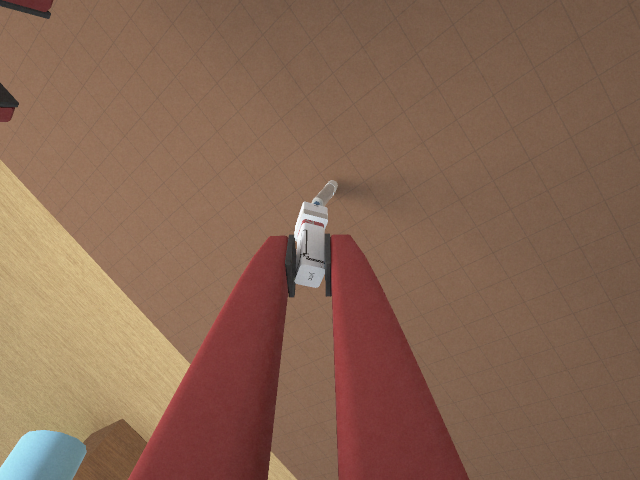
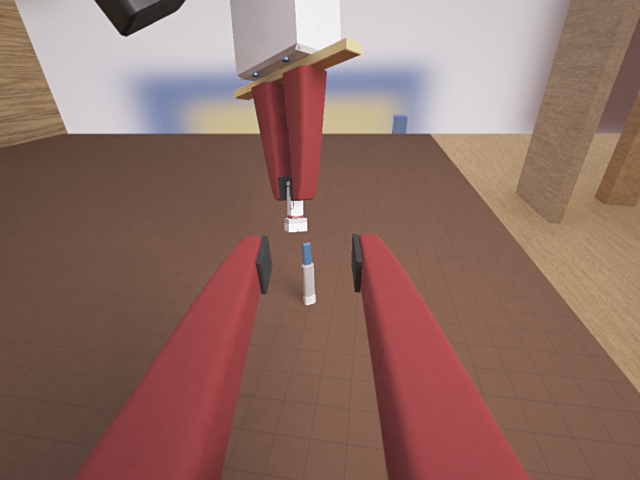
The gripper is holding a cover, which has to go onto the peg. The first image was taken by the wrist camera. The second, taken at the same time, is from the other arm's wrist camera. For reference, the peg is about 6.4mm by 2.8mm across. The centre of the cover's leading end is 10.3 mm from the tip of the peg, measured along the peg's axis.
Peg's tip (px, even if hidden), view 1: (305, 219)
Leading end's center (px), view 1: (310, 217)
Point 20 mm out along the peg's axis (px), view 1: (292, 235)
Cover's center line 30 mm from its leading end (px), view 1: (310, 266)
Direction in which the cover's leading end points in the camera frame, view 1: [-0.01, -0.62, 0.79]
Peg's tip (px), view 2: (306, 243)
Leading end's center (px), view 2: (295, 230)
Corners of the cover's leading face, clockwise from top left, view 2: (284, 230), (302, 229), (307, 230), (289, 232)
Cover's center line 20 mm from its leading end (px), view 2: (295, 203)
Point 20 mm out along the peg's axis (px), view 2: (304, 218)
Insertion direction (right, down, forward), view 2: [0.03, 0.87, 0.48]
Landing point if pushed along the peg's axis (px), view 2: (296, 243)
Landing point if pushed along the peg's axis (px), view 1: (317, 209)
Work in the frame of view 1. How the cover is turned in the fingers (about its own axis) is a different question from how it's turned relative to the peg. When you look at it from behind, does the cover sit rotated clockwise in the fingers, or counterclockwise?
clockwise
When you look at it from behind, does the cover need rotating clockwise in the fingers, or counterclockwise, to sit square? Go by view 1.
counterclockwise
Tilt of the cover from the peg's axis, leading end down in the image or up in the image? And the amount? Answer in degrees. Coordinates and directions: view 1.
Up, 14 degrees
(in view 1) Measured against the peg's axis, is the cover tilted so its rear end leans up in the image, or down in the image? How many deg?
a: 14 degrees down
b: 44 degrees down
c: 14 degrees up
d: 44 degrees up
a
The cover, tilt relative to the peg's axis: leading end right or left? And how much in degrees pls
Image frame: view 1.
Left, 14 degrees
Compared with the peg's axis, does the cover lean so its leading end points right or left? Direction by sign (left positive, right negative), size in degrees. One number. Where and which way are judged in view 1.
14
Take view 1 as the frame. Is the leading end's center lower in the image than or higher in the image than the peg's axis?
Higher
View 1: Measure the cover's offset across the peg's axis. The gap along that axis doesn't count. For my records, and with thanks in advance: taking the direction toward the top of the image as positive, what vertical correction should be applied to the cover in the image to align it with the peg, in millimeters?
-4.8 mm
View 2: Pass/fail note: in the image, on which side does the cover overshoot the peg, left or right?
Left
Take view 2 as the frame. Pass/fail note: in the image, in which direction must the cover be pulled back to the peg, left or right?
Right
